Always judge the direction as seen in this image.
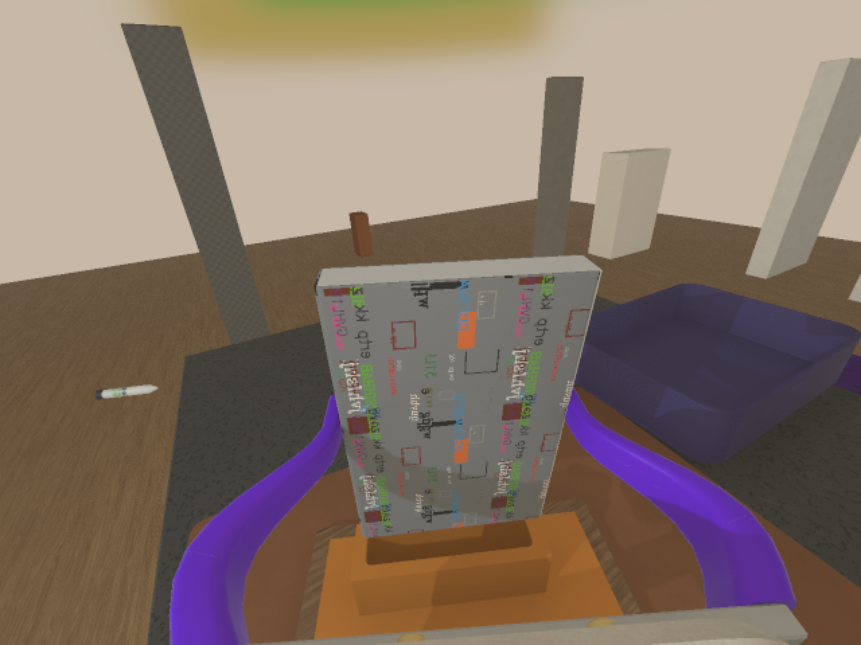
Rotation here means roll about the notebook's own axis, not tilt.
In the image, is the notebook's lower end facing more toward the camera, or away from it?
Away
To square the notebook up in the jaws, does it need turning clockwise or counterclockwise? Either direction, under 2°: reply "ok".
Clockwise
